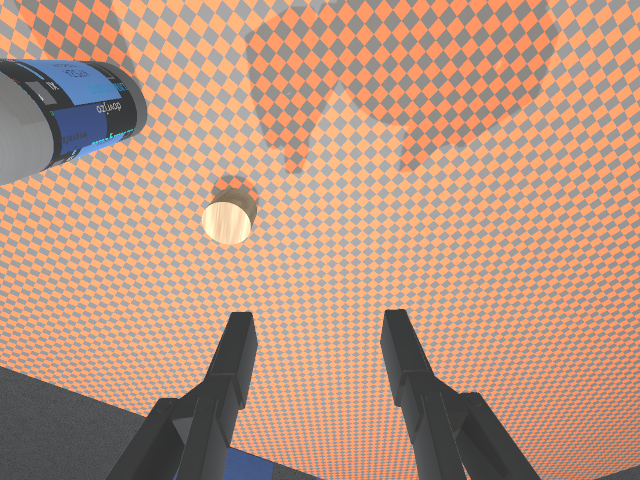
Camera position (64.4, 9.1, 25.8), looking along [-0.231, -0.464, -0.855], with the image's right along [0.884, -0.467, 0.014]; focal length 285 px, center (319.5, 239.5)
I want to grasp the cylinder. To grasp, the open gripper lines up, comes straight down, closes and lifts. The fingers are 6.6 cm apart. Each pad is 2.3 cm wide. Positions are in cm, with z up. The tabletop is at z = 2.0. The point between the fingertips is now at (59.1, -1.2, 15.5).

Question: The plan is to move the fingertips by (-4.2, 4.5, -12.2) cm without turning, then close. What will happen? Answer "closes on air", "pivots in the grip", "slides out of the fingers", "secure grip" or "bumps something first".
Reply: bumps something first

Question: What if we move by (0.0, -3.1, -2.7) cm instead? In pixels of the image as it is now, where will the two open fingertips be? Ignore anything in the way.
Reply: (290, 325) and (391, 323)

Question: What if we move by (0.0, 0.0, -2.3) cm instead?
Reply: (262, 298) and (374, 296)
